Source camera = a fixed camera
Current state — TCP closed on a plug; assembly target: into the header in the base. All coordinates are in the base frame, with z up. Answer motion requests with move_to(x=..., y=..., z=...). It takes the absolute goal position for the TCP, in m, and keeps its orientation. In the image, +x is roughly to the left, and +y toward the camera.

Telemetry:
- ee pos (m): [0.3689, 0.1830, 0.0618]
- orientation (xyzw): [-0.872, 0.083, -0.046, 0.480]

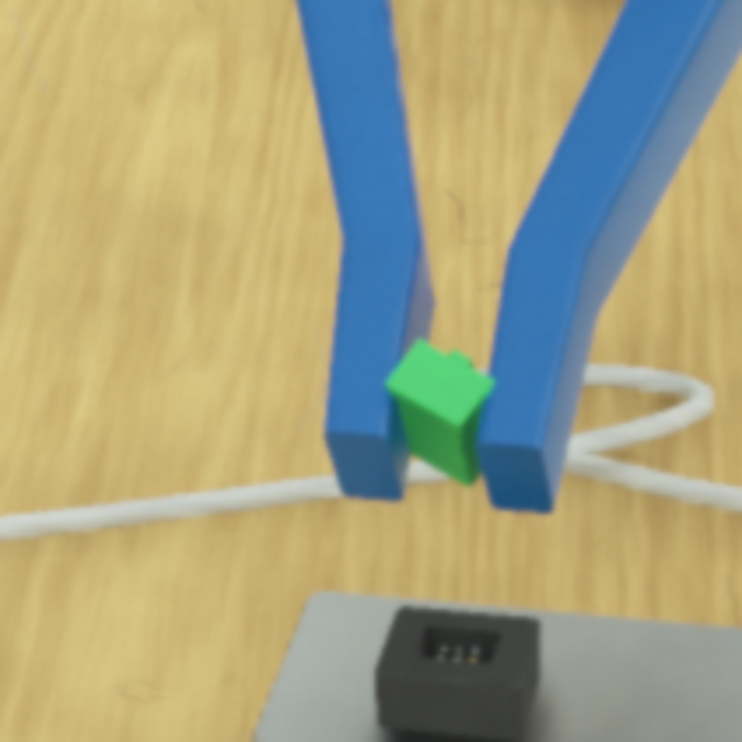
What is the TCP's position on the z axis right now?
0.0618

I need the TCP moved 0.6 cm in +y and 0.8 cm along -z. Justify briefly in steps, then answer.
Now at [0.3689, 0.1830, 0.0618]
Move by [0.0000, 0.0060, -0.0080]
x: 0.3689 + 0.0000 = 0.3689
y: 0.1830 + 0.0060 = 0.1890
z: 0.0618 - 0.0080 = 0.0538
Answer: move_to(x=0.3689, y=0.1890, z=0.0538)
